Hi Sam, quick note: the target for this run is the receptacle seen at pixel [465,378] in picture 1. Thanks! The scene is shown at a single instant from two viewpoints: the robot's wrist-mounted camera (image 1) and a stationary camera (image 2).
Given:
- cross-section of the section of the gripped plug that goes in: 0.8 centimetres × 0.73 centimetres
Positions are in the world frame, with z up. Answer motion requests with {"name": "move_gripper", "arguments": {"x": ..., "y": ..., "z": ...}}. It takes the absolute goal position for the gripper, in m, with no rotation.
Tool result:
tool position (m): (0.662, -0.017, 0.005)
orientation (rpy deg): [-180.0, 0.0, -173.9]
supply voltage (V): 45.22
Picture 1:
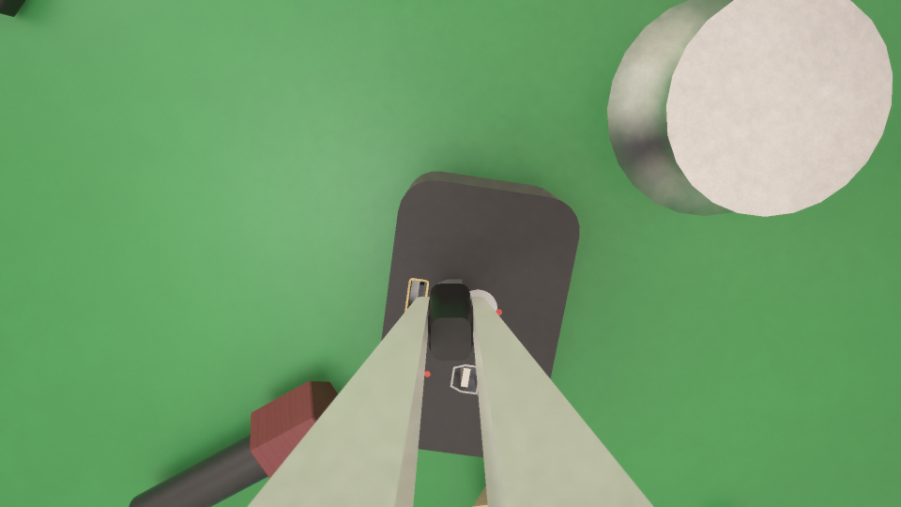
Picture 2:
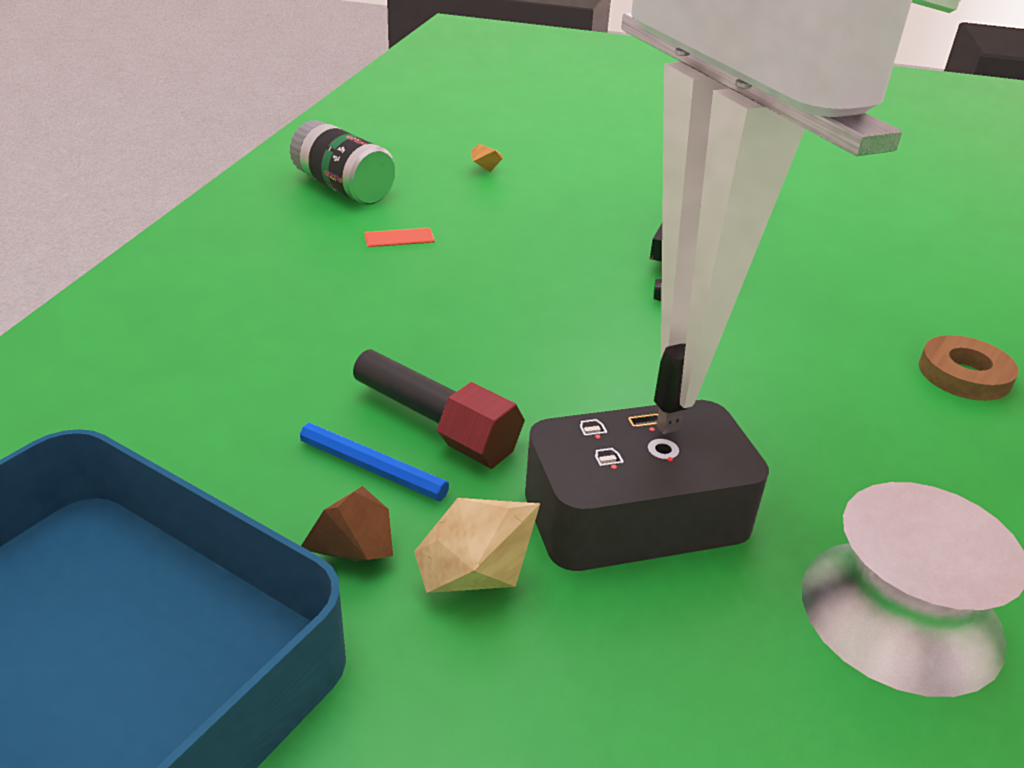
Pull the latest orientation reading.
[-180.0, 0.0, -173.9]
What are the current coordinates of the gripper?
(0.662, -0.017, 0.005)
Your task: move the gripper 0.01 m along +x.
{"name": "move_gripper", "arguments": {"x": 0.672, "y": -0.017, "z": 0.005}}
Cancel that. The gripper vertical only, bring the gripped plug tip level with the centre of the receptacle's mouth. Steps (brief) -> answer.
Now at (0.662, -0.017, 0.005)
Move by (0.000, 0.000, -0.003)
x: 0.662 + 0.000 = 0.662
y: -0.017 + 0.000 = -0.017
z: 0.005 - 0.003 = 0.002
Answer: {"name": "move_gripper", "arguments": {"x": 0.662, "y": -0.017, "z": 0.002}}
